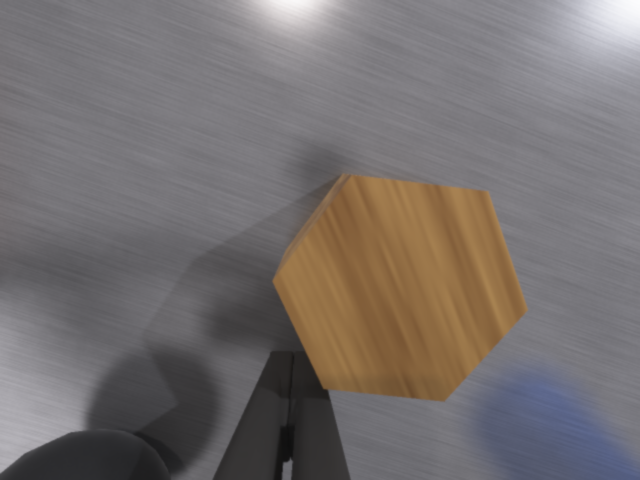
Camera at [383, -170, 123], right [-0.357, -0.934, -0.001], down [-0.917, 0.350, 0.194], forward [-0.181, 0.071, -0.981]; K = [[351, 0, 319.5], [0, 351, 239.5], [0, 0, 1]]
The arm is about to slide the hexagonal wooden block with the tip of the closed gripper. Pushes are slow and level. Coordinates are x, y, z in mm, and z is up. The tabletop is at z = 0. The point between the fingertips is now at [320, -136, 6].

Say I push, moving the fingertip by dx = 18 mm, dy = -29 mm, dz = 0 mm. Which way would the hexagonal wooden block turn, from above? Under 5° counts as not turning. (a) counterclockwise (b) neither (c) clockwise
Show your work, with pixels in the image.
The push goes from [294, 368] to [353, 297].
In the image, it goes mostly up.
The center of mass is at [387, 274]. Projected to the push's height, it's at [381, 264].
The push's line passes through the center of mass.
Pushing up, through the center of mass, slides it with almost no turn.
Answer: b
